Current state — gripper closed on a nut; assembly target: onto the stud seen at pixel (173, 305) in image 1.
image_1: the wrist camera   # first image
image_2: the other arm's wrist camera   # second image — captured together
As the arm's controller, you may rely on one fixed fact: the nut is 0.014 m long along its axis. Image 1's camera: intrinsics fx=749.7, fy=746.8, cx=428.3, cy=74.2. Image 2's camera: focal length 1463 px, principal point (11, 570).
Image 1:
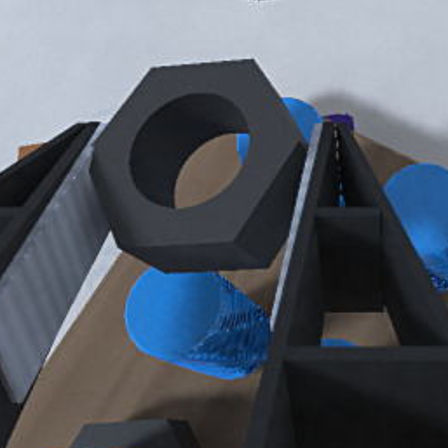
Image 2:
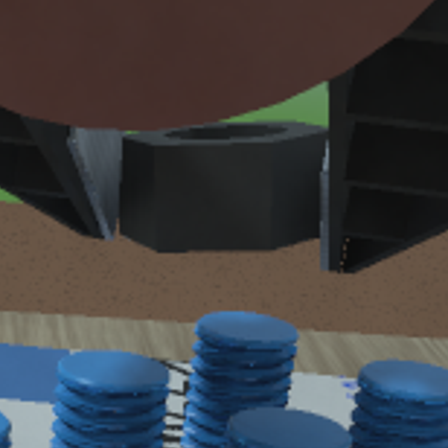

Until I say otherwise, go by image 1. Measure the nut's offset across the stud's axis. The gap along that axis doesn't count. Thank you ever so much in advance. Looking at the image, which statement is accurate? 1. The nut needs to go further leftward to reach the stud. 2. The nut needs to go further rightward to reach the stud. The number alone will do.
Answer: 1

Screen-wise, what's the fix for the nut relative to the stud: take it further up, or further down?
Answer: Take it further down on the screen.

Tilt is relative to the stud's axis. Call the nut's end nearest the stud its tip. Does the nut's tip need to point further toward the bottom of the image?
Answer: No

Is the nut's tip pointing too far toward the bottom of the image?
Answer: Yes
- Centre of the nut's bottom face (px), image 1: (228, 184)
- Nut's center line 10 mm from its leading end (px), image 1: (200, 158)
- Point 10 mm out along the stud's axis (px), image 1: (152, 294)
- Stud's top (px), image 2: (114, 367)
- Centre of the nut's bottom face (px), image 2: (225, 235)
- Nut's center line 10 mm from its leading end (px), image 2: (225, 160)
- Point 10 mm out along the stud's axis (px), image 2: (122, 294)
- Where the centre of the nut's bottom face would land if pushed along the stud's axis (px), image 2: (210, 348)
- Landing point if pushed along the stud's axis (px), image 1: (251, 214)

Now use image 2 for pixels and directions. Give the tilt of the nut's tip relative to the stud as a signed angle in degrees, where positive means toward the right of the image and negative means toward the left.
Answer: +8°

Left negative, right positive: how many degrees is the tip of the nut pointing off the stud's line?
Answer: 8°
